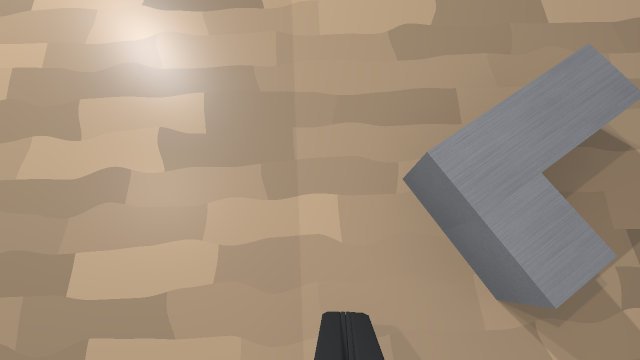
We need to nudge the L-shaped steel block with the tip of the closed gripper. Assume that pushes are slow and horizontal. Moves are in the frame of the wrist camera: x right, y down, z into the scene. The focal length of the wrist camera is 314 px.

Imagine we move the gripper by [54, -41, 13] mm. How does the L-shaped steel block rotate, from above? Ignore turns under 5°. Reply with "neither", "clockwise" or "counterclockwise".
neither
